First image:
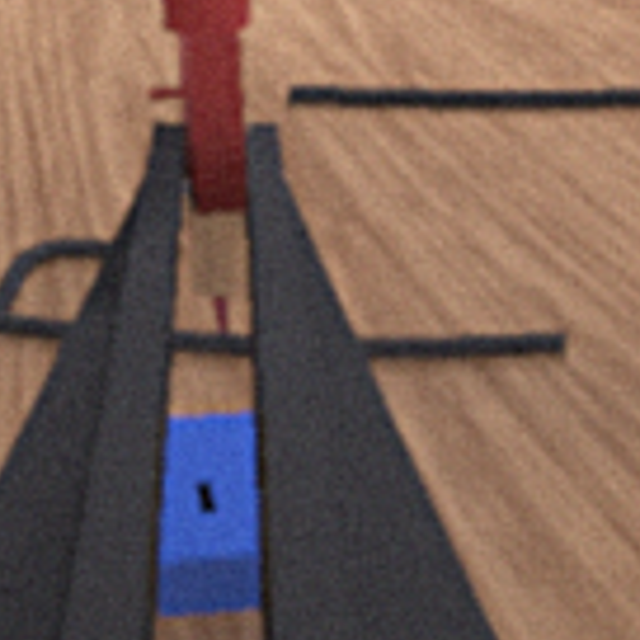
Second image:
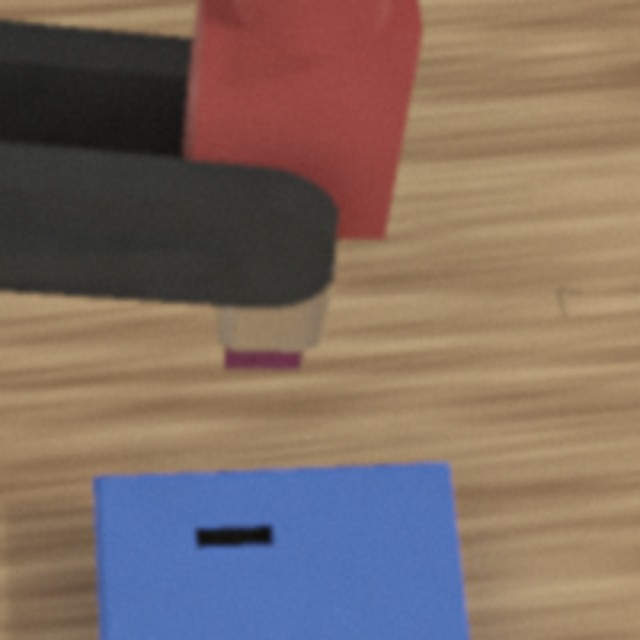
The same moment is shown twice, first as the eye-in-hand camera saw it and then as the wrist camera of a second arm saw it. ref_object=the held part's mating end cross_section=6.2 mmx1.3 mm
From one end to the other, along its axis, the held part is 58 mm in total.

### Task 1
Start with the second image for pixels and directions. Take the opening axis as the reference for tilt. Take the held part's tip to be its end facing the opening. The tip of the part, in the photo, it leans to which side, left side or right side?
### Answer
left

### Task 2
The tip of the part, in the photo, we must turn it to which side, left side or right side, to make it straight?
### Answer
right

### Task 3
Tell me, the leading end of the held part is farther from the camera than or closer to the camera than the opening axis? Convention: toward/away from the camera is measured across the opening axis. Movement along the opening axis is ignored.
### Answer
closer

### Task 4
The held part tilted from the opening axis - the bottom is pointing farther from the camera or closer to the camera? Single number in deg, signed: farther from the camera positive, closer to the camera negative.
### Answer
-3

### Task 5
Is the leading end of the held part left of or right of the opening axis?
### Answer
right
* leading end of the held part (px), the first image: (220, 320)
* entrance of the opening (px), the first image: (205, 497)
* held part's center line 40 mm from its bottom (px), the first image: (207, 28)
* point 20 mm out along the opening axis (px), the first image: (207, 387)
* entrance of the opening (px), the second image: (234, 536)
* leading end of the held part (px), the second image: (261, 363)
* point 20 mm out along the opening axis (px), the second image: (237, 412)
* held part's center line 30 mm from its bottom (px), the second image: (296, 104)
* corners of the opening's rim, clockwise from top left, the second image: (195, 528), (272, 524), (273, 545), (196, 548)
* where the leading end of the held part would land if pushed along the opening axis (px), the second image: (254, 553)
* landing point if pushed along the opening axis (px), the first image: (217, 489)
